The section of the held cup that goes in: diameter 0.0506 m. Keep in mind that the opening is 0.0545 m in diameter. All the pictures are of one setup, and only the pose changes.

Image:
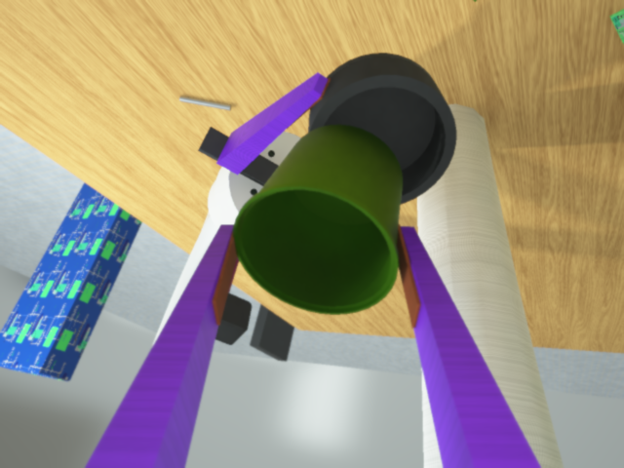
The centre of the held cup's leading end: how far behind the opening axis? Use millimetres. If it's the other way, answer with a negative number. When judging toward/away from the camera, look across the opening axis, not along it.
6.2

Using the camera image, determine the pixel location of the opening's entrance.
(380, 149)

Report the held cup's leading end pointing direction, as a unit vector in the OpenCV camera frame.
[0.27, -0.63, 0.73]

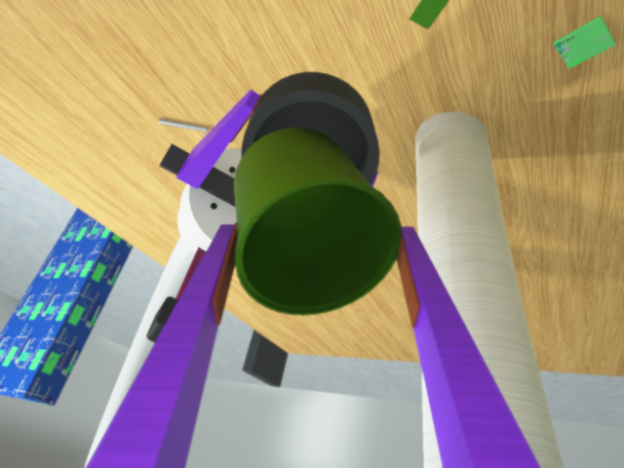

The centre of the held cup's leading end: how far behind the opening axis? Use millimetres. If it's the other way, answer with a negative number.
3.8

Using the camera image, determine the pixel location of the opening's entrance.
(310, 159)

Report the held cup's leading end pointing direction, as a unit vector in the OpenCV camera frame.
[-0.23, -0.59, 0.78]
